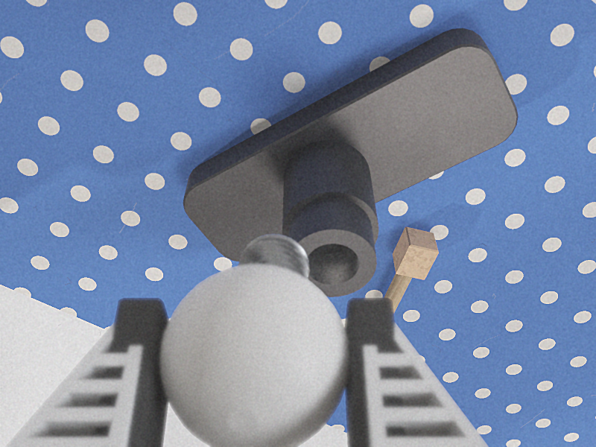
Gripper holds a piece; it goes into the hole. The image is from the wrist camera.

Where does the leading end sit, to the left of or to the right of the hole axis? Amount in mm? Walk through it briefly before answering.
Leading end at (275, 263), hole at (332, 264)
Gap along the axis ≈ 40.9 mm
Pushed straight in, it lands at (279, 156)
Its miss has a component of 50.5 px to the left
Scale that way ≈ 3.79 px/mm
Offset = 50.5 / 3.79 = 13.3 mm
Answer: 13.3 mm left
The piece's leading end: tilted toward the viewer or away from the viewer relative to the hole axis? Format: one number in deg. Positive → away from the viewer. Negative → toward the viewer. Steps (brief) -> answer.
Leading end at (275, 263)
30 mm back along its center line: (256, 353)
If it were straight, that would be at (269, 383)
The difference has a component of 26.9 px toward the viewer
At about 4.2 px/mm, that's 26.9 / 4.2 = 6.4 mm
Its tail end leans asin(6.4 / 30) = 12° that way, so its leading end points away from the viewer
Answer: 12
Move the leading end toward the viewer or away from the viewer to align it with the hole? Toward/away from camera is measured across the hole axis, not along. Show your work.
Leading end at (275, 263), hole at (332, 264)
Gap along the axis ≈ 40.9 mm
Pushed straight in, it lands at (279, 156)
Its miss has a component of 108.3 px toward the viewer
Scale that way ≈ 3.07 px/mm
Offset = 108.3 / 3.07 = 35.3 mm
Answer: away
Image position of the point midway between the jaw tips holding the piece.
(257, 320)
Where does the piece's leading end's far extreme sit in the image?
(275, 293)
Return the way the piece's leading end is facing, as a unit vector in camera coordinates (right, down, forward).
[0.06, -0.41, 0.91]
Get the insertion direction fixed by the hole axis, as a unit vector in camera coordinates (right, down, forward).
[0.00, -0.60, 0.80]
